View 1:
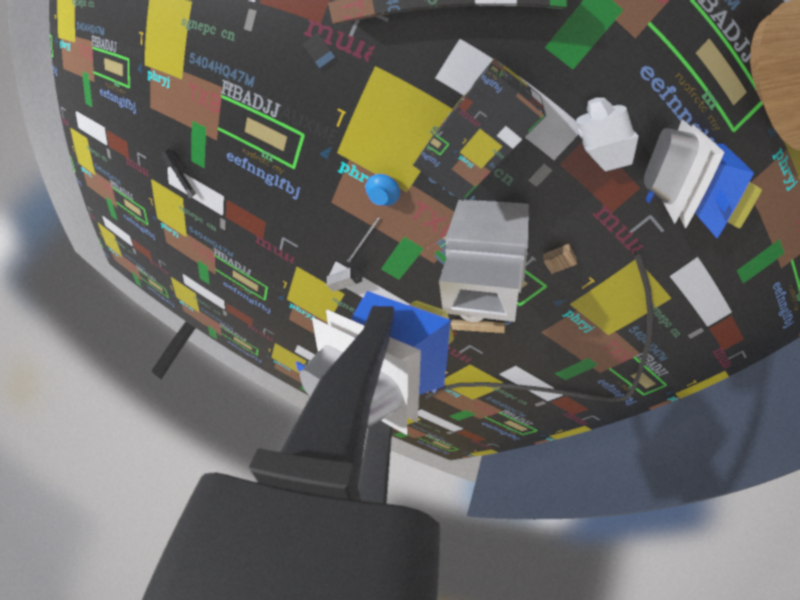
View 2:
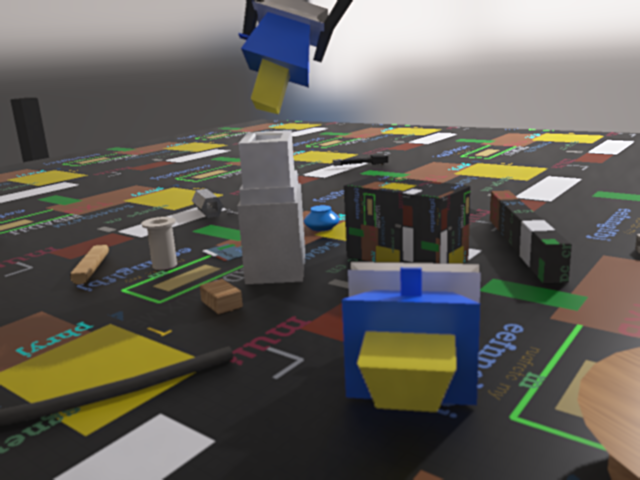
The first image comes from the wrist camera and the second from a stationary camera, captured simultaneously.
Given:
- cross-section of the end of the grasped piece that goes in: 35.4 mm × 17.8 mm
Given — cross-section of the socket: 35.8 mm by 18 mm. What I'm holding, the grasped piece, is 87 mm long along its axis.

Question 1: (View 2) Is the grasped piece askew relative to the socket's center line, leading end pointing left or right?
left
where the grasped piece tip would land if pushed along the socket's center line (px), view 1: x=436, y=299
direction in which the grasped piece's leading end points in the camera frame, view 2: [-0.29, 0.96, 0.03]
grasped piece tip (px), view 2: x=265, y=108

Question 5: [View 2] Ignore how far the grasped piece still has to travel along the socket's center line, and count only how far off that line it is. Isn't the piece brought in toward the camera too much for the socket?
No

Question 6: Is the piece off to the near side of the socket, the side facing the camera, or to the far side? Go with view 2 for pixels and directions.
far

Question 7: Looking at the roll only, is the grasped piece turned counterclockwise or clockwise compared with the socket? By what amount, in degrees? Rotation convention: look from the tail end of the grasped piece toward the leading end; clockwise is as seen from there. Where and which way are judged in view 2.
1° clockwise
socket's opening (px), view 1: x=478, y=301
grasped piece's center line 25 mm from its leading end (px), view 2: x=275, y=73
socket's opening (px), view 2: x=266, y=136
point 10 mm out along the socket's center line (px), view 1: x=475, y=313

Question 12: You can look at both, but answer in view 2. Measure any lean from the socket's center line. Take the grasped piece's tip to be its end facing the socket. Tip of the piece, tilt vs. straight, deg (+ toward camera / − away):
14°

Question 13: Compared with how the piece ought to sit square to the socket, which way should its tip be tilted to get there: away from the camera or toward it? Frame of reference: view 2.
Away from the camera
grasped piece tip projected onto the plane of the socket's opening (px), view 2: x=267, y=130
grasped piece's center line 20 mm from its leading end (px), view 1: x=413, y=332
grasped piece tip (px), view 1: x=430, y=317

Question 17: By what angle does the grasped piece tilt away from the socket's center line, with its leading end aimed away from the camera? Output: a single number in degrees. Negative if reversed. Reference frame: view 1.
17
